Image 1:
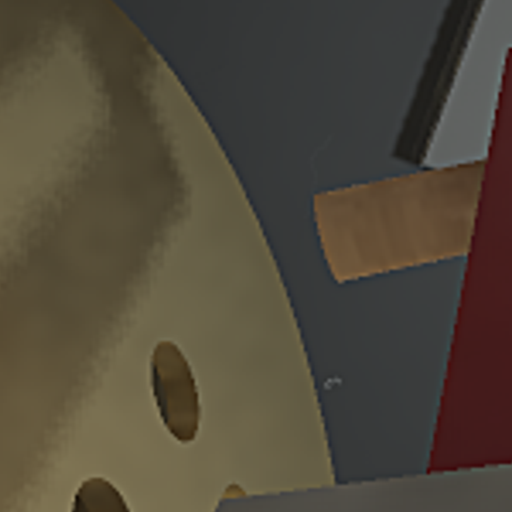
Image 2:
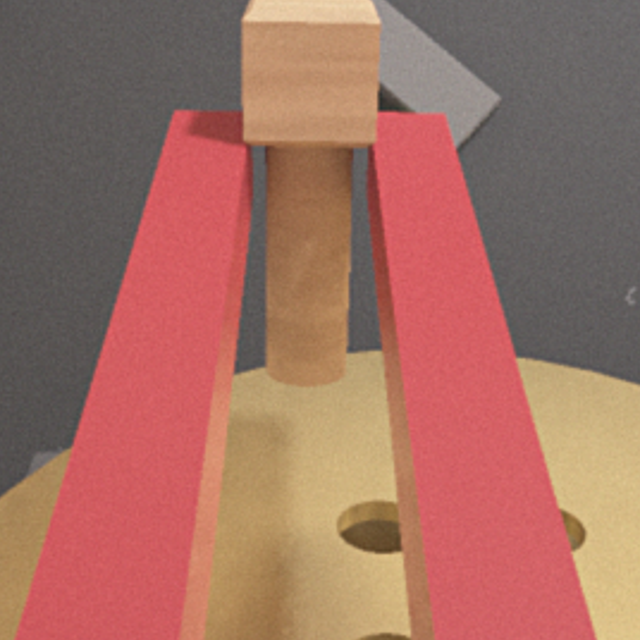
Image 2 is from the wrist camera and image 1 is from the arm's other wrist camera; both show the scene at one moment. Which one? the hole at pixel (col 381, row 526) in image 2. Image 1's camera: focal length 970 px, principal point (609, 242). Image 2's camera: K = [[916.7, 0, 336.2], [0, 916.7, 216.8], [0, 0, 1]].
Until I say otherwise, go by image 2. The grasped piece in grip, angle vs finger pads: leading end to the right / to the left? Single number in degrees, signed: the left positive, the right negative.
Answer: 1
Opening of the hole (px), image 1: (176, 391)
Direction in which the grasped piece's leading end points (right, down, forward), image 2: [-0.02, 0.93, 0.37]
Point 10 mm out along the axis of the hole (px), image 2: (384, 470)
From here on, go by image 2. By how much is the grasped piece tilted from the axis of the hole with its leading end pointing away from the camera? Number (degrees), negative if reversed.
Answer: -6
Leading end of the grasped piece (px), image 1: (328, 238)
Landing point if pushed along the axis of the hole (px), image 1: (167, 266)
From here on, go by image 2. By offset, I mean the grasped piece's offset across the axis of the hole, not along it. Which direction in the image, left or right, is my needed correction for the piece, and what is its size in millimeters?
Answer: Right, 10.9 mm
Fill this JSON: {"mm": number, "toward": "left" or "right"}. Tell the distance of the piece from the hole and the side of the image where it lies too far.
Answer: {"mm": 10.9, "toward": "left"}
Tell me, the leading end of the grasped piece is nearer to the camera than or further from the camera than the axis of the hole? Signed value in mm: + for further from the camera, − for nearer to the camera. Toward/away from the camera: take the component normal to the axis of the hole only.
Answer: 9.5
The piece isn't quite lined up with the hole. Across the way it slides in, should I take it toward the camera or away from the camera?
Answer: toward
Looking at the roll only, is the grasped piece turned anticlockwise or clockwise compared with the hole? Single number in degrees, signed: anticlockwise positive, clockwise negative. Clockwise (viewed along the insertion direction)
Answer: 1
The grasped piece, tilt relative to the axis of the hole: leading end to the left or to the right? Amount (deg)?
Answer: 0 degrees
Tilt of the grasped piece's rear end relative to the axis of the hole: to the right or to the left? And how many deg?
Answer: 0 degrees
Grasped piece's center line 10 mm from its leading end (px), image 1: (414, 220)
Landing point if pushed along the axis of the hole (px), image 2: (305, 474)
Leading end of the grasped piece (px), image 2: (306, 370)
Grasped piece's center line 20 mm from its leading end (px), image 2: (308, 235)
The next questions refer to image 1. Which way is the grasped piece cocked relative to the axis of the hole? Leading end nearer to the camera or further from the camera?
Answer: Nearer
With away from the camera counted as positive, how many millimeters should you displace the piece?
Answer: -3.0 mm
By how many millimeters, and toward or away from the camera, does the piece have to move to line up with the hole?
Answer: 3.0 mm toward the camera.
